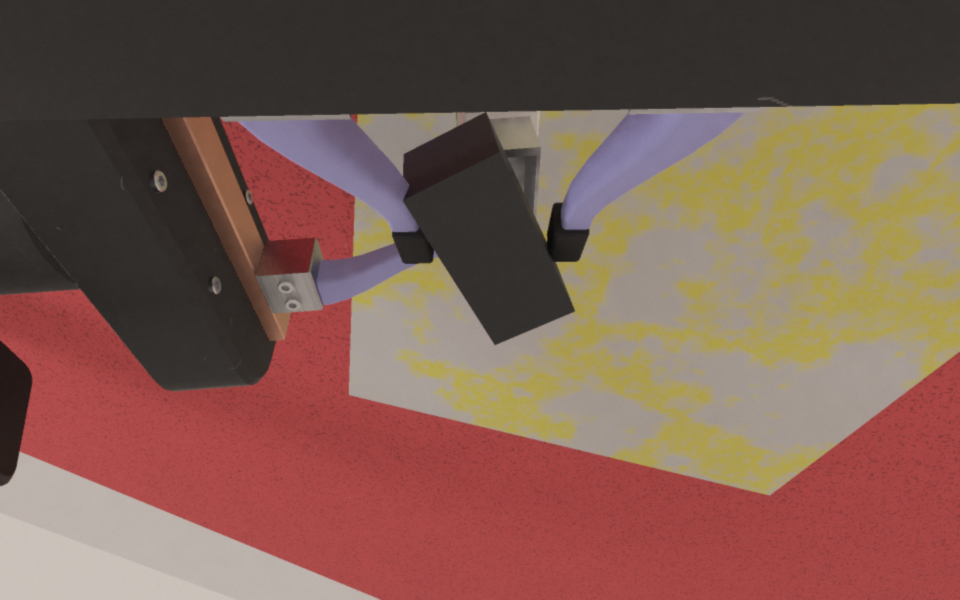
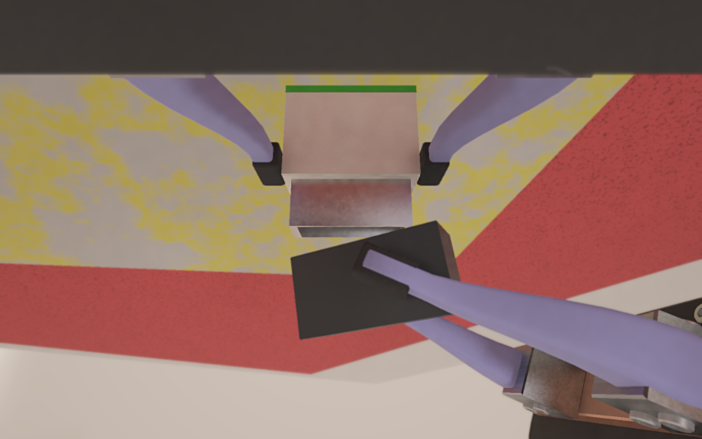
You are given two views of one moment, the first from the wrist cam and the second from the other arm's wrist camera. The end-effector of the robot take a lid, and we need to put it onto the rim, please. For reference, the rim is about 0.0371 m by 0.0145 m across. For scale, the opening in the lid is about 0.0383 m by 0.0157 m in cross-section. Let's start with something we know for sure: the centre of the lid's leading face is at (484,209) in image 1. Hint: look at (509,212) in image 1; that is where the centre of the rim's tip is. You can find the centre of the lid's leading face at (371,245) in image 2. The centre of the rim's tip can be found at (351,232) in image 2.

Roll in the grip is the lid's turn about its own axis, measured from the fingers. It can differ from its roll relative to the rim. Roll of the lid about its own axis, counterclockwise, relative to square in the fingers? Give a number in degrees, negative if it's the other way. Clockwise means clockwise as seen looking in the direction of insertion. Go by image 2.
24

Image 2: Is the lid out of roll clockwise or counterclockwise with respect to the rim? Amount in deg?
23° counterclockwise

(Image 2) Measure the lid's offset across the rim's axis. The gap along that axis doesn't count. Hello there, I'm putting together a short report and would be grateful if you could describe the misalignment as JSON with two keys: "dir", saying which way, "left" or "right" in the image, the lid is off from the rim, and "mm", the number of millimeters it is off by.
{"dir": "right", "mm": 6}

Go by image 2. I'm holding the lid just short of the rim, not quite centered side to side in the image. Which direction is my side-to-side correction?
Leftward.

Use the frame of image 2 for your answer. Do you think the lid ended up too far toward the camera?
Yes
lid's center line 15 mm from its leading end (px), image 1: (492,241)
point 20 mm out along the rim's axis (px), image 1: (522,263)
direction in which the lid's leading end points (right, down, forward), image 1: [-0.10, -0.60, 0.79]
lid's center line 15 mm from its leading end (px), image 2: (380,296)
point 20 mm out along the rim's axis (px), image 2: (351,296)
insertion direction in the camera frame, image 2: [0.00, -0.96, 0.29]
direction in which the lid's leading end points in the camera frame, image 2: [-0.16, -0.94, 0.29]
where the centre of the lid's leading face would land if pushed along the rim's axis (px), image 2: (371,226)
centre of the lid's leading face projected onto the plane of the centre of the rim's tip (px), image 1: (482,195)
